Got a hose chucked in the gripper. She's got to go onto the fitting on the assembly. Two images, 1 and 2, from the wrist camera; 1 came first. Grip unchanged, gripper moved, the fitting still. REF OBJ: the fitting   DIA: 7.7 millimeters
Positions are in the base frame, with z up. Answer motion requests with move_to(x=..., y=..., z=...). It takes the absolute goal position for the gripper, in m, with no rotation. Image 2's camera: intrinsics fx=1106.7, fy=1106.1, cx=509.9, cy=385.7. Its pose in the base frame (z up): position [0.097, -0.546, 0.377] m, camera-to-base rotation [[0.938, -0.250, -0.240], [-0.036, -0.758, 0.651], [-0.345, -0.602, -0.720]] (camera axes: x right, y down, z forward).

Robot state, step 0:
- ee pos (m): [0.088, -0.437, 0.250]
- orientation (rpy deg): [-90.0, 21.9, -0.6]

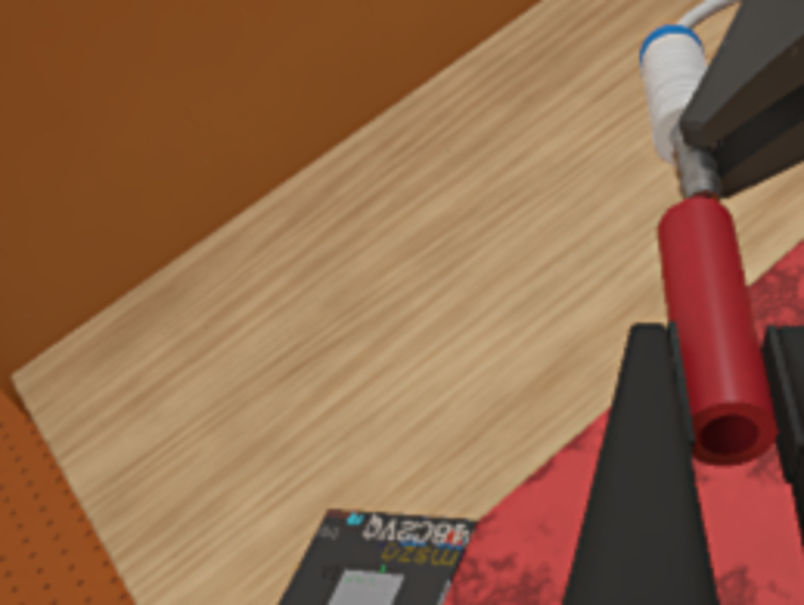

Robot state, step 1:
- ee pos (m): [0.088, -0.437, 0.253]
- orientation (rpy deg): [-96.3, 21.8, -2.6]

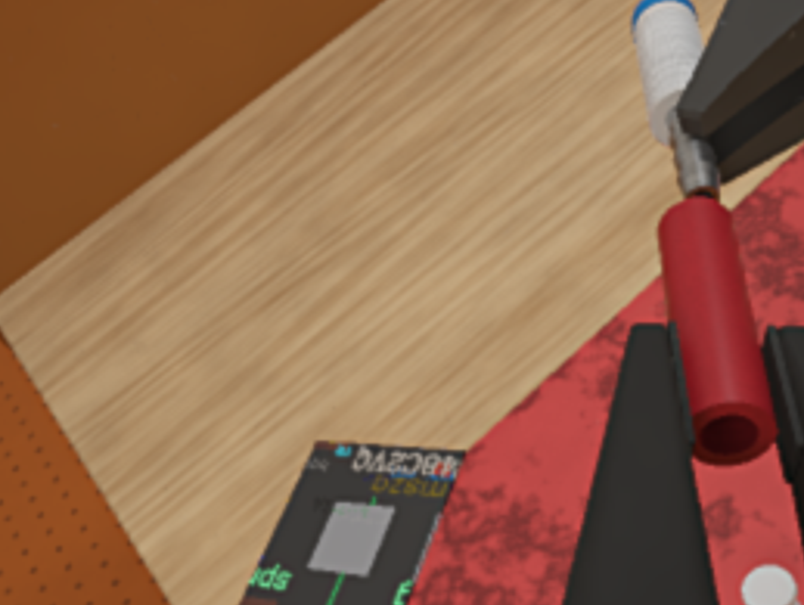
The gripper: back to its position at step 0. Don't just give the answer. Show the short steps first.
Now at [0.088, -0.437, 0.253]
Move by [0.000, 0.000, -0.003]
x: 0.088 + 0.000 = 0.088
y: -0.437 + 0.000 = -0.437
z: 0.253 - 0.003 = 0.250
Final answer: move_to(x=0.088, y=-0.437, z=0.250)
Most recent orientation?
[-96.3, 21.8, -2.6]
